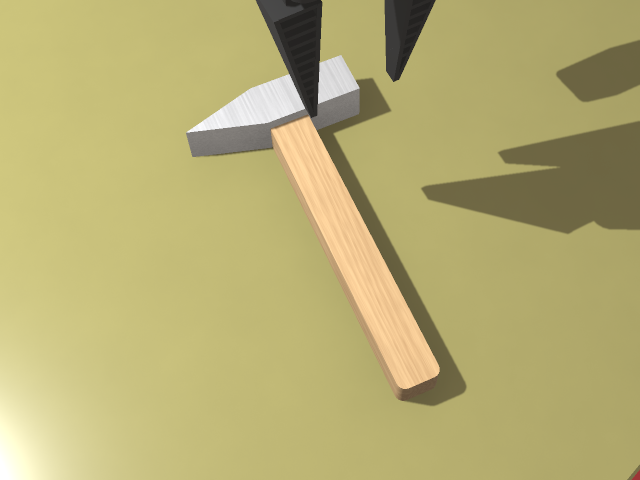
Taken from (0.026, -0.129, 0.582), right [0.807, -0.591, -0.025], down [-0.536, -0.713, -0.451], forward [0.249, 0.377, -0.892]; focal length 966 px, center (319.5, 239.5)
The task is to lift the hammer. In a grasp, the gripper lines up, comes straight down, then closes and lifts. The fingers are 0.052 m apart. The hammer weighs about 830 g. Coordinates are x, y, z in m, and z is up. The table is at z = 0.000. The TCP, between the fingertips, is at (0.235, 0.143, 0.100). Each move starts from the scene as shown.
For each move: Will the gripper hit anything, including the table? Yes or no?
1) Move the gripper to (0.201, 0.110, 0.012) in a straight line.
No
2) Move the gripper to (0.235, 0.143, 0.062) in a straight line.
No
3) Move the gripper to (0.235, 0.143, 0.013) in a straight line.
Yes
